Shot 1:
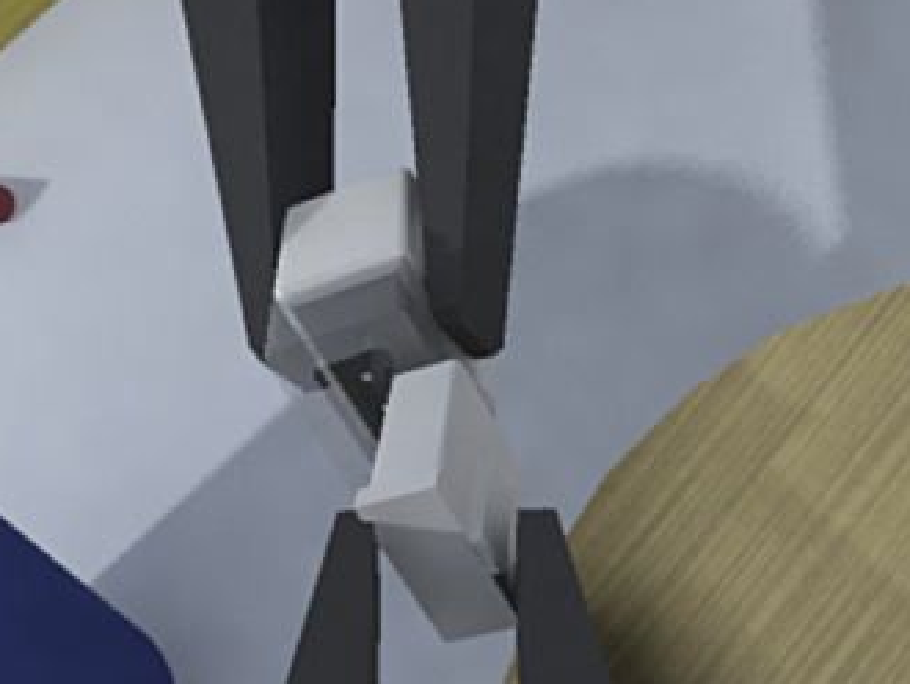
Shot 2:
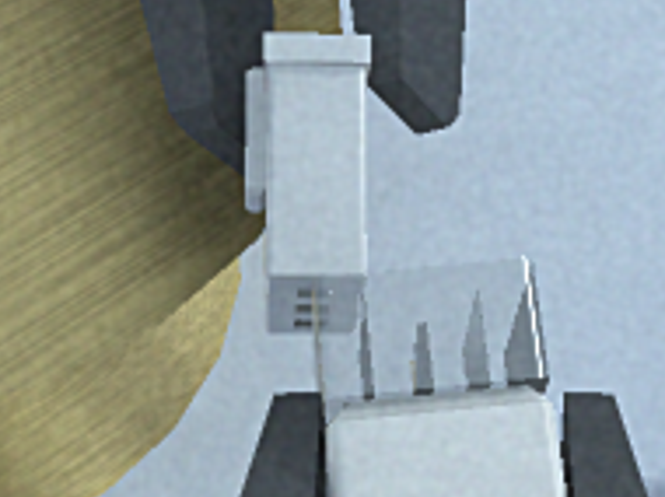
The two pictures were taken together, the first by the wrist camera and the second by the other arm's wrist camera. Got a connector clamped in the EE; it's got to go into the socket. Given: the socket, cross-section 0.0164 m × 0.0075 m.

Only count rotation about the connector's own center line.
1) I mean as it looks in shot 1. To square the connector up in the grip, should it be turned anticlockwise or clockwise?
clockwise
